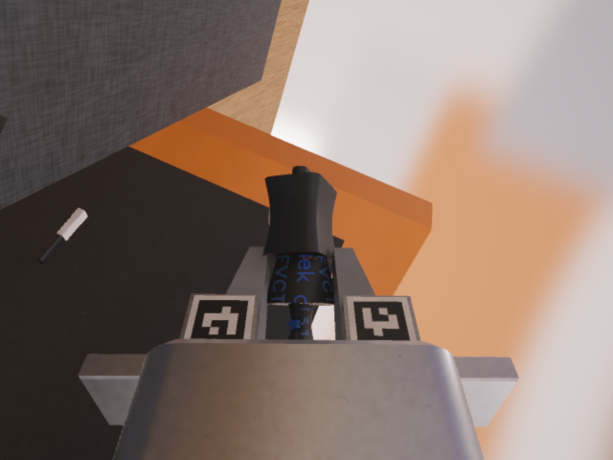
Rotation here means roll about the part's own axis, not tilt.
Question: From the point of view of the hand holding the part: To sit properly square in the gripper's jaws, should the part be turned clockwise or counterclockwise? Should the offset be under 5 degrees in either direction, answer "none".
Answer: clockwise
